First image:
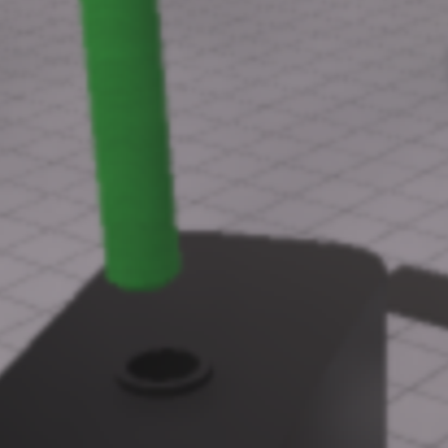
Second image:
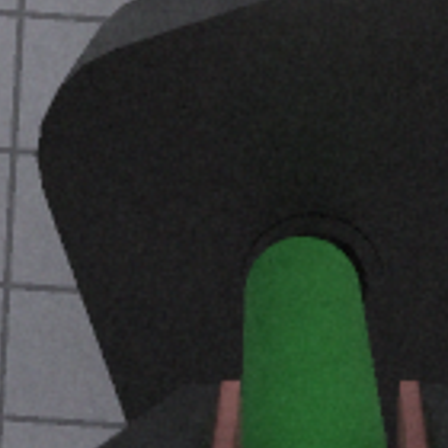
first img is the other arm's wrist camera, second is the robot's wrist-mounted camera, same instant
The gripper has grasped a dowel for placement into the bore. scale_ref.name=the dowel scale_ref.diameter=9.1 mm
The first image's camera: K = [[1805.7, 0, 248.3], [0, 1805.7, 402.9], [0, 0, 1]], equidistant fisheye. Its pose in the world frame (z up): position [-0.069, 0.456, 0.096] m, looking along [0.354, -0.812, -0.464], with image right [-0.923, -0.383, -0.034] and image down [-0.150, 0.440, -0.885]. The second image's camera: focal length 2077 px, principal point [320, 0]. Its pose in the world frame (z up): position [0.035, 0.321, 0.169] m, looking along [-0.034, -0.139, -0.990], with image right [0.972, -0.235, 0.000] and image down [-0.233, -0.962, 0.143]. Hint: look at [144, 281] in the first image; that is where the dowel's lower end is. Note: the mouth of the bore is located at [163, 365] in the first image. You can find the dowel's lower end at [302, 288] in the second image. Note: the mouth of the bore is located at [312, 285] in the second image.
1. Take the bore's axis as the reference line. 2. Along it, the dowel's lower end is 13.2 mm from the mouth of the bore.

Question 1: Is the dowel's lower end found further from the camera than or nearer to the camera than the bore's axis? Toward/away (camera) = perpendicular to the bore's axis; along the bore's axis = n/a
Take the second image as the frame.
Nearer
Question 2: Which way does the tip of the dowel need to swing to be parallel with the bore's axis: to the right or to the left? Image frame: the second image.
Right
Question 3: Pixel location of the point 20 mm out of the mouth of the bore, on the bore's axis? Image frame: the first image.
[154, 218]
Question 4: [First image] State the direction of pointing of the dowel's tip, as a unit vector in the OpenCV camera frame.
[0.06, 0.89, 0.46]
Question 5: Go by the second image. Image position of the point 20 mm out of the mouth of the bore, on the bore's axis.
[311, 357]
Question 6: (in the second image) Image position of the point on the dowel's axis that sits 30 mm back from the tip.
[310, 411]
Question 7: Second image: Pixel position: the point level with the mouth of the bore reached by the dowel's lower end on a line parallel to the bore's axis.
[303, 245]
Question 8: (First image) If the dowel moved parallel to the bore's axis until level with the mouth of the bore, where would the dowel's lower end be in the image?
[150, 377]
